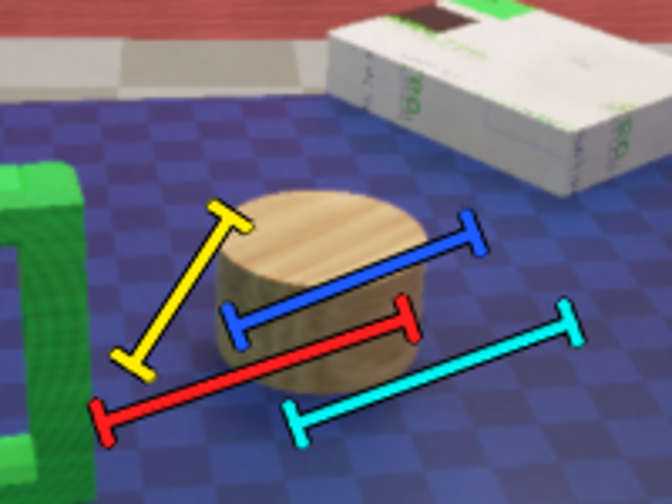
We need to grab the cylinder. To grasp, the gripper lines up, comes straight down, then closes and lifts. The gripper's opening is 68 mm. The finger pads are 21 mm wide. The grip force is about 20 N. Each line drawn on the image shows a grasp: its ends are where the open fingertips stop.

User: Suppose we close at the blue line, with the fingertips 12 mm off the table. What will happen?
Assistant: It's held firmly, and lifts cleanly.
